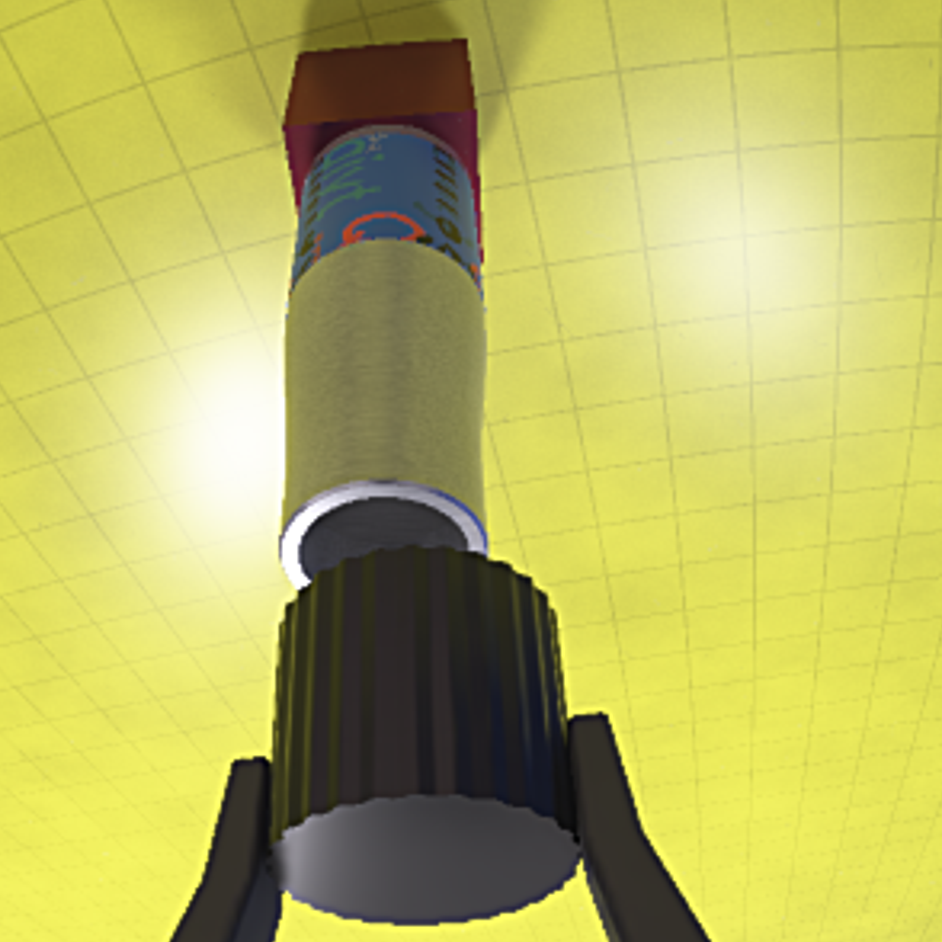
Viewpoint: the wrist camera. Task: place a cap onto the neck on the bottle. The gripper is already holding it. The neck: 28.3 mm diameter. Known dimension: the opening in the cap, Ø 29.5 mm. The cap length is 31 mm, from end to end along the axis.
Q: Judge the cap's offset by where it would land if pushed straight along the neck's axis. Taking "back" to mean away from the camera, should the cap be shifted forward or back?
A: back

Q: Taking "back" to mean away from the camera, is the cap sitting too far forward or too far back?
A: too far forward

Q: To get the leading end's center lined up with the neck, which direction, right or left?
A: Left

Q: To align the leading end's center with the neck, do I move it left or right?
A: Left

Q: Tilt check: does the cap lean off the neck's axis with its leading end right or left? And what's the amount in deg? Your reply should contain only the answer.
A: 0°

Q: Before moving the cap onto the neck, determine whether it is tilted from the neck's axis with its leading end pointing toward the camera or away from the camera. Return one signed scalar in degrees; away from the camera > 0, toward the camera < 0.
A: -1

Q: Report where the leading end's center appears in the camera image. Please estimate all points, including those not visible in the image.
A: (418,636)

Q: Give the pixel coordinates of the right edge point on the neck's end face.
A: (484,556)

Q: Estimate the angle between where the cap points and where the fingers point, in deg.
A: 8

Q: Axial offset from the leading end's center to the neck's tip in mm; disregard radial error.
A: 16.8 mm

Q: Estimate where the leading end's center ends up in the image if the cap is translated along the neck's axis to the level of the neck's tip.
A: (416,535)
